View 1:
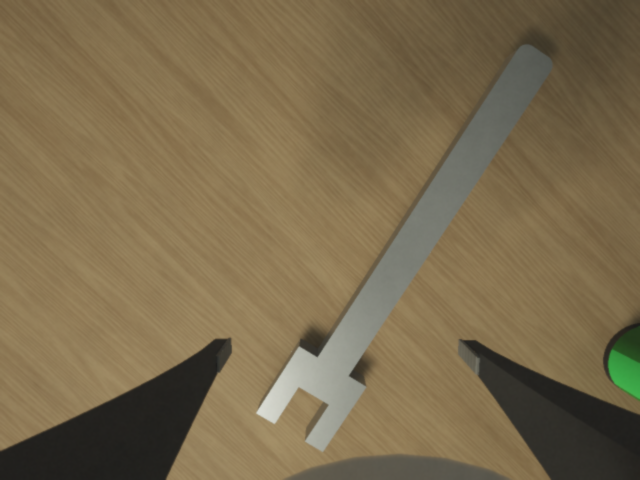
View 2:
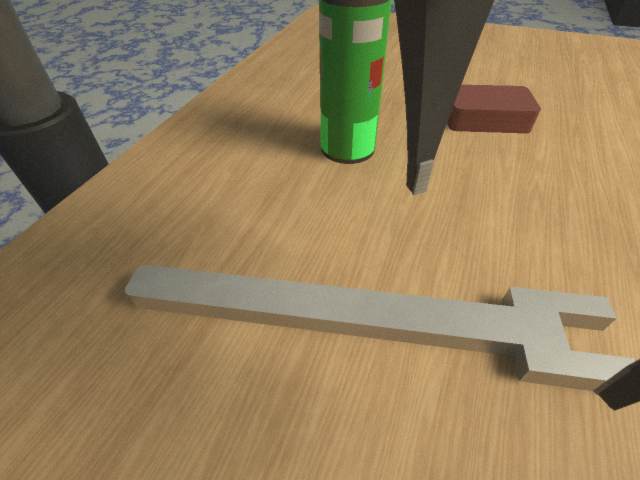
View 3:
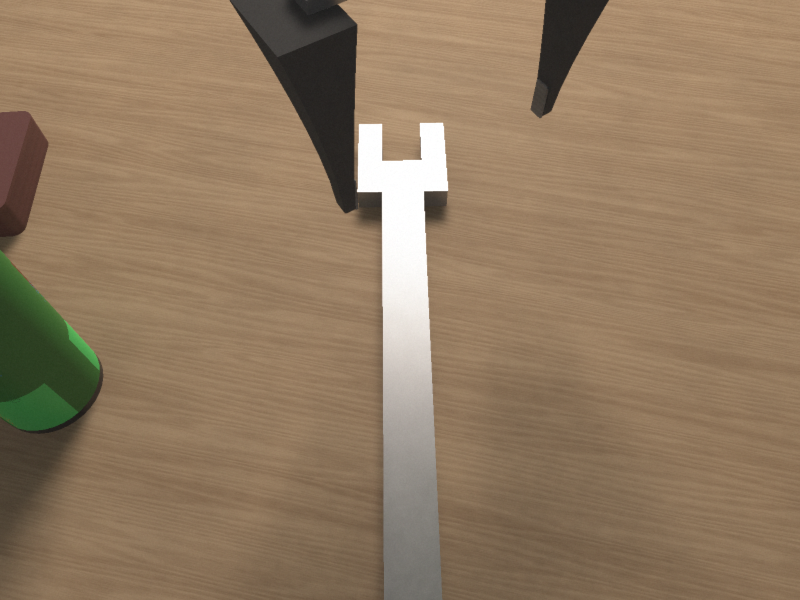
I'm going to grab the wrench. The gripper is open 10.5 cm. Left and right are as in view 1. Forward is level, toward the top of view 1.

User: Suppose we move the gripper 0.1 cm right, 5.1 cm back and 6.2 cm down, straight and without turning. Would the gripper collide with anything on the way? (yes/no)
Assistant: no

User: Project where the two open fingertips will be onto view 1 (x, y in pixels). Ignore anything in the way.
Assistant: [259, 380] and [418, 381]

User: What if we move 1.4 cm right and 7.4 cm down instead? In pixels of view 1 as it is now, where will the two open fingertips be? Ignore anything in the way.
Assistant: [281, 300] and [436, 300]

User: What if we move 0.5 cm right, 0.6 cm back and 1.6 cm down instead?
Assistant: [250, 343] and [454, 344]
